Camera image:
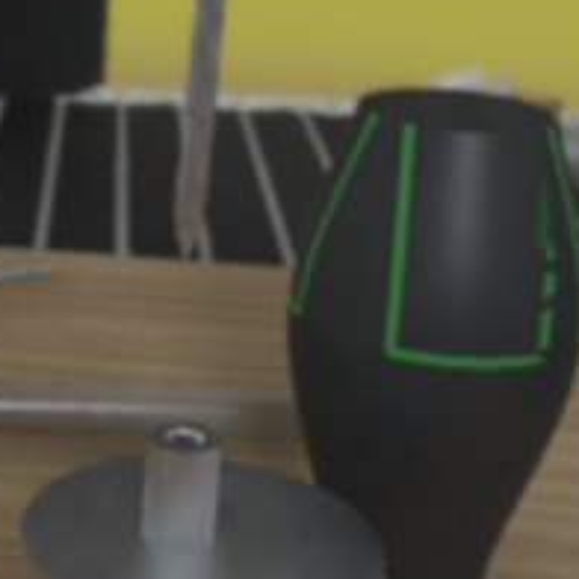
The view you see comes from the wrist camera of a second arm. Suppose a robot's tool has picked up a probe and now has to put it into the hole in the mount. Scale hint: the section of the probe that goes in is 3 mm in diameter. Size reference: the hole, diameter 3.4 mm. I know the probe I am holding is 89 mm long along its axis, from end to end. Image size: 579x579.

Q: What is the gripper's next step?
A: Shift the probe 1.4 mm right and 9.6 mm away from the camera. Then slide it straight in.

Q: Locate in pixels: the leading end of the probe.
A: [184, 260]

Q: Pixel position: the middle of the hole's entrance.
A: [184, 437]

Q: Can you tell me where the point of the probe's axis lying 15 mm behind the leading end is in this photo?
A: [198, 121]

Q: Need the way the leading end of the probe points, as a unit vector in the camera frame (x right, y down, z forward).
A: [-0.05, 0.95, 0.31]

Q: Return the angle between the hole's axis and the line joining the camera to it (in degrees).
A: 65°

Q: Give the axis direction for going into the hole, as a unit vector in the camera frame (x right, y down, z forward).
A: [-0.03, 0.96, 0.28]

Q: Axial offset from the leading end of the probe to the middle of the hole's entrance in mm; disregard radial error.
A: 24.4 mm

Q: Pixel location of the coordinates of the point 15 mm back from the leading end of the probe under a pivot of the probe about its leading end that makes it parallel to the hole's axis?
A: [194, 119]

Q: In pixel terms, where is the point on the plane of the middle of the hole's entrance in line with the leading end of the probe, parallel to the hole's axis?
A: [169, 473]

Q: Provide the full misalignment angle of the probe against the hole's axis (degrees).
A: 2°
